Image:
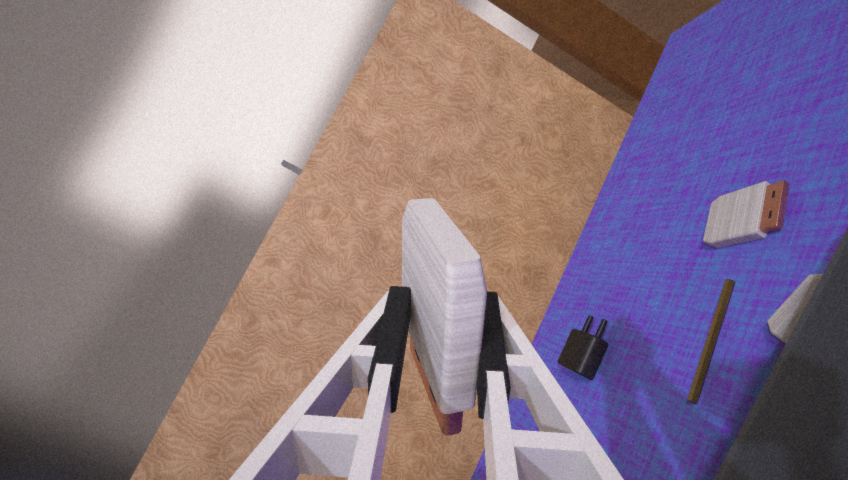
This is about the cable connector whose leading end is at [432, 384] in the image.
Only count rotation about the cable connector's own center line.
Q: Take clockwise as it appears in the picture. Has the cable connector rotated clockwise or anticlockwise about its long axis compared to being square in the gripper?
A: anticlockwise
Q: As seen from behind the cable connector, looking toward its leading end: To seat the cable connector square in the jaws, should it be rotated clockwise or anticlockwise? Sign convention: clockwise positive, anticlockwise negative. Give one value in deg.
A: 20
